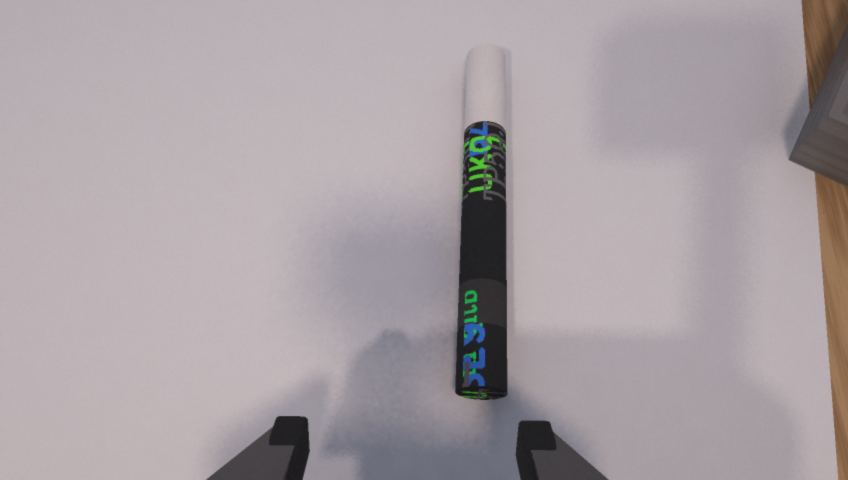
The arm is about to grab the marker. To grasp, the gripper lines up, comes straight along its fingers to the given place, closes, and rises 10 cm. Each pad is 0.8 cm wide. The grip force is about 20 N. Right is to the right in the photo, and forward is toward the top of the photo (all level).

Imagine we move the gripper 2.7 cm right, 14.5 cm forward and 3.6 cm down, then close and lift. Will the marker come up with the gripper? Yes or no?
Yes
